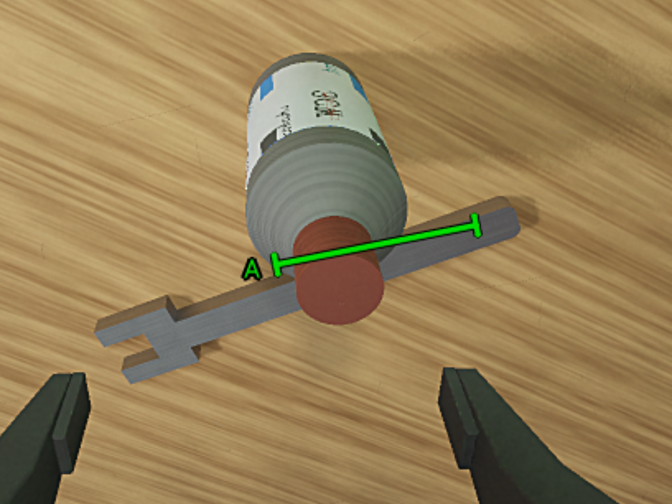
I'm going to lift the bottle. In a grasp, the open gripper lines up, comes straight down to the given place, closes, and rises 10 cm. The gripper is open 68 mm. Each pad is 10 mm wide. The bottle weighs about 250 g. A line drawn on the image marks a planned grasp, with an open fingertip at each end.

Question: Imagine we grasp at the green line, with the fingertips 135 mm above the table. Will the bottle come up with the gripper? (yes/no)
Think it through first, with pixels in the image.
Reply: Open fingertips: (276, 264) and (476, 225)
Way in: clear.
The fingers overlap it by 18 mm from their tips.
Width at the pads: 29 mm
Once gripped, the pads press on it head-on.
Weight: about 250 g
Center of mass: (316, 164), 3 mm horizontally from the middle of where it's gripped
The pads can hold that.
Answer: yes
